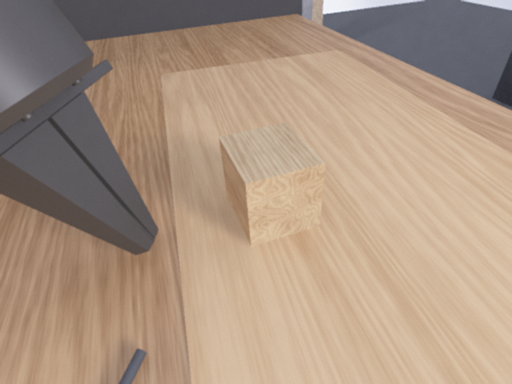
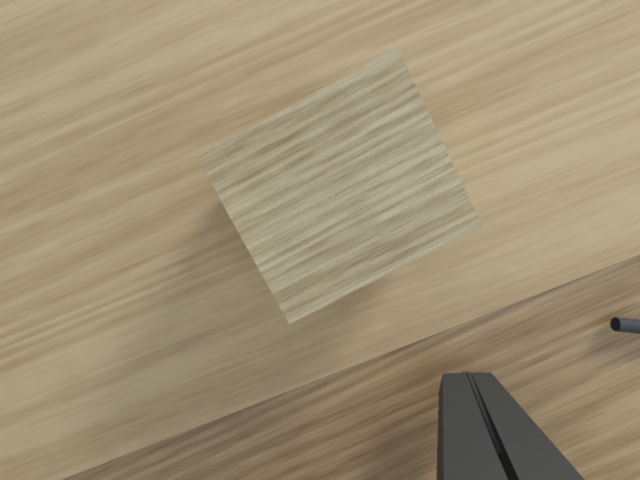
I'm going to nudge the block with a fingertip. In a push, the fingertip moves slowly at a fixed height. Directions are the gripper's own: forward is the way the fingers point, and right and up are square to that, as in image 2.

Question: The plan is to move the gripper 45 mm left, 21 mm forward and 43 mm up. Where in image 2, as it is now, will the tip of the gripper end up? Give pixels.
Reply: (328, 244)

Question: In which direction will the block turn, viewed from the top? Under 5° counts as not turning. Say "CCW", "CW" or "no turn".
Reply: CW
